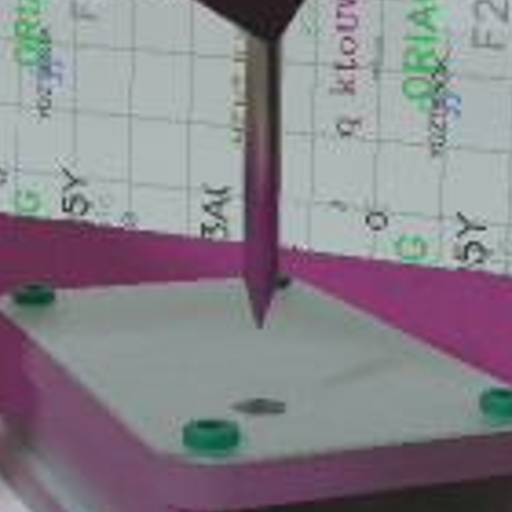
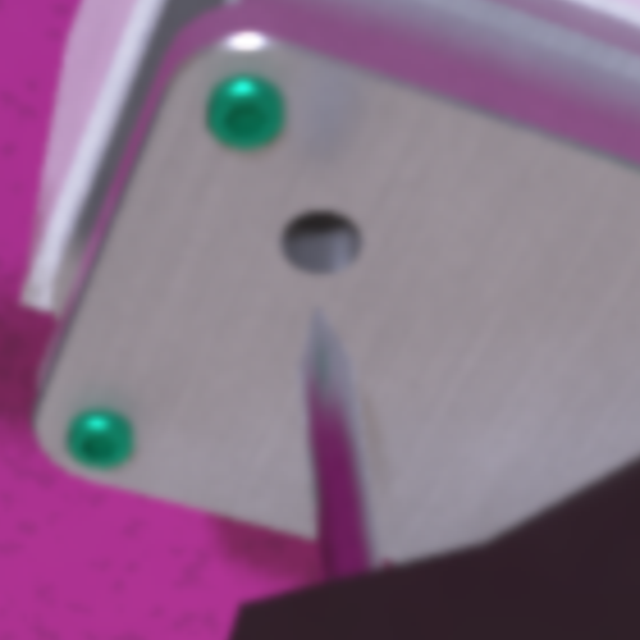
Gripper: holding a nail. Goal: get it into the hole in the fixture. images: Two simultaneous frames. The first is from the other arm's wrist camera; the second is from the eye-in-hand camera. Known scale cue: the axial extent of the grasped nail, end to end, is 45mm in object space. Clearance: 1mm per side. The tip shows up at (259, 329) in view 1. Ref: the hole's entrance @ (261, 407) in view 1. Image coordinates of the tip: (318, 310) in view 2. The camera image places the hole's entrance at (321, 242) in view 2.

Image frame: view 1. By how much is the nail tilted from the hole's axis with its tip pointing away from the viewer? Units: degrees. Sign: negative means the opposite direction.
-6.4
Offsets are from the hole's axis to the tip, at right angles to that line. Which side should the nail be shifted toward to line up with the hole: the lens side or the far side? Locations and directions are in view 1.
the far side
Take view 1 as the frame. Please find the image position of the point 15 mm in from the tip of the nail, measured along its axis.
(262, 178)
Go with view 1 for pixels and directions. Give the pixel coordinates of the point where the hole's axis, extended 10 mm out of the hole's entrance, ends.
(264, 310)
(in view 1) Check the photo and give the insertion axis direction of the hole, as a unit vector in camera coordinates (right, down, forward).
[-0.04, 0.99, 0.15]
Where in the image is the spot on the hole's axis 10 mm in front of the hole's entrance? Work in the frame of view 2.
(321, 336)
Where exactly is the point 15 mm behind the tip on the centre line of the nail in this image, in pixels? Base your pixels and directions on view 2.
(340, 480)
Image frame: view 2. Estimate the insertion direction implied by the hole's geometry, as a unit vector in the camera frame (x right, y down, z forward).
[-0.02, -0.80, 0.59]
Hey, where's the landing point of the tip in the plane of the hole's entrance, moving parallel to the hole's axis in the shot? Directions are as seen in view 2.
(318, 234)
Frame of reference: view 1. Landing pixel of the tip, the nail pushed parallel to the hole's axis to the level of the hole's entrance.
(257, 409)
